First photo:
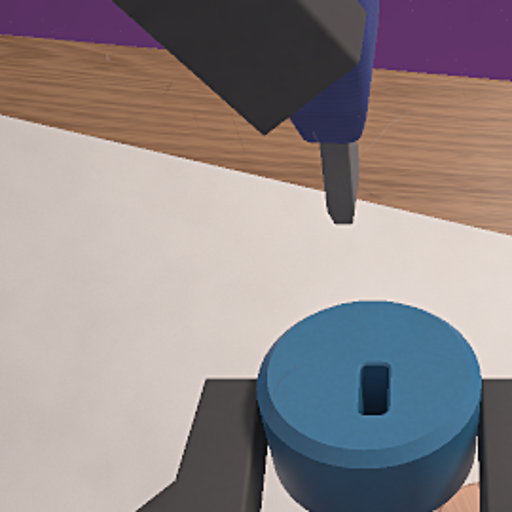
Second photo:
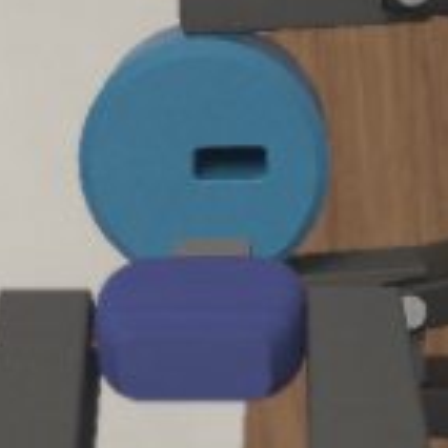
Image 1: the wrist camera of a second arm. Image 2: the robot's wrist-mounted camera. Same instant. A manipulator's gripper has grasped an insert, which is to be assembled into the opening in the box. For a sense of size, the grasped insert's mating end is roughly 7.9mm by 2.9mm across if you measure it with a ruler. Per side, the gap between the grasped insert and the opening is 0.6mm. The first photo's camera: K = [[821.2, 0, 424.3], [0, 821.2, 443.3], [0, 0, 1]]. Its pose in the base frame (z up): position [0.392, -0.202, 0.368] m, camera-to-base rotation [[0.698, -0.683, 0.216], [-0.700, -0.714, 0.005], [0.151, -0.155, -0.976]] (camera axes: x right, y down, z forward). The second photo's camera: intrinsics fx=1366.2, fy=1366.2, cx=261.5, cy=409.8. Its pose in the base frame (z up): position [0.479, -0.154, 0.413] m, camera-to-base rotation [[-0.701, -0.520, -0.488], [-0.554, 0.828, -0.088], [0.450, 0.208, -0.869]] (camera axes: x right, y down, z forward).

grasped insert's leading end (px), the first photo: [345, 208]
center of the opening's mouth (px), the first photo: [373, 387]
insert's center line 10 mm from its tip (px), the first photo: [337, 122]
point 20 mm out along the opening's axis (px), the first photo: [364, 272]
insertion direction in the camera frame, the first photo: [0.00, 0.61, 0.79]
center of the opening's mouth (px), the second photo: [230, 164]
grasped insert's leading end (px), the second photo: [215, 248]
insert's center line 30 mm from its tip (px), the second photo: [196, 357]
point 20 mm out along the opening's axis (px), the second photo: [222, 209]
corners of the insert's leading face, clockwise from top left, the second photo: [187, 238], [242, 238], [242, 257], [188, 257]
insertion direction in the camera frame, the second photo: [0.02, -0.41, 0.91]
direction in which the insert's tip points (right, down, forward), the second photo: [0.02, -0.41, 0.91]
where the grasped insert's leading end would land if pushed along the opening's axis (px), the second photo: [227, 177]
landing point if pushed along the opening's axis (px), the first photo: [361, 385]
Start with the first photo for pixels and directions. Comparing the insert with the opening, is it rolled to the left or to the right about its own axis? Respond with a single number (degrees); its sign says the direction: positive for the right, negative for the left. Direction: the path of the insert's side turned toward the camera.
-1
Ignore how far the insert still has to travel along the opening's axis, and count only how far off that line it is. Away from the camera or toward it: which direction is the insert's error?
Away from the camera.
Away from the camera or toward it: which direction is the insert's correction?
Toward the camera.
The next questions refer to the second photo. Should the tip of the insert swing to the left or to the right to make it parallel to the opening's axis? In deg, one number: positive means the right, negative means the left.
0
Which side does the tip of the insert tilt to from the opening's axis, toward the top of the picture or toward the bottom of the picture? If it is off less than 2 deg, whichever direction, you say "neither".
neither
